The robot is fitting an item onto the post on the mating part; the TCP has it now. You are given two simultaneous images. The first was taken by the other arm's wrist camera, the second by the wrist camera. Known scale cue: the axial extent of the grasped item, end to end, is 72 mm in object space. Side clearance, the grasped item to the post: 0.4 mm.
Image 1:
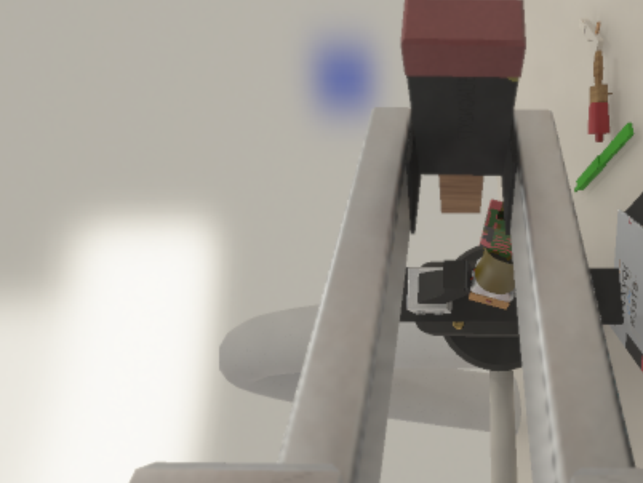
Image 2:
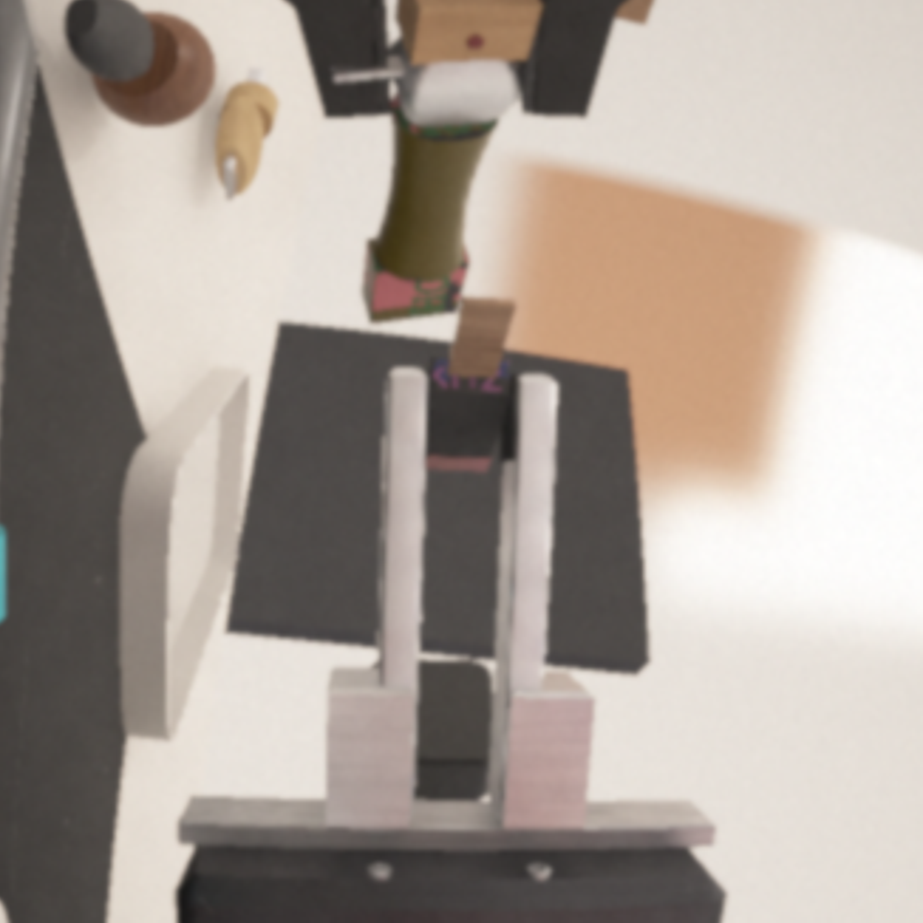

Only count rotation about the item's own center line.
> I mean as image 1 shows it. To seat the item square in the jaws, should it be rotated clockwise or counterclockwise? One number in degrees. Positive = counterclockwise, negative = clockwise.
+13
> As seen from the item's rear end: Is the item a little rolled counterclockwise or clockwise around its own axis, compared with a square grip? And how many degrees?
13 degrees counterclockwise
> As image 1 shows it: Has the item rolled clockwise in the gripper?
Yes
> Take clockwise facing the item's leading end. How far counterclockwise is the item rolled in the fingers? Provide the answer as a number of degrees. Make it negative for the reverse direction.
-13
